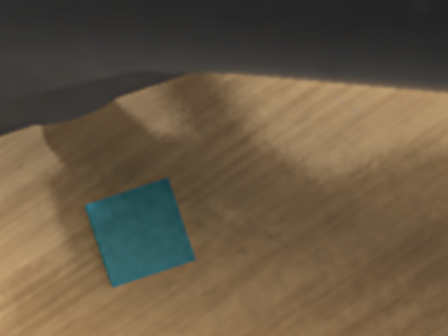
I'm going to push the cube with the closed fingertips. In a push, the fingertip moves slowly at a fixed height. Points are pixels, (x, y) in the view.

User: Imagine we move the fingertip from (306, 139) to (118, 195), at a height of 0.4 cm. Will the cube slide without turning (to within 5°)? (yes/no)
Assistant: no

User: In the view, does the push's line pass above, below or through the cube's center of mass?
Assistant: Above it

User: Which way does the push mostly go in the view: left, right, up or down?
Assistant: left
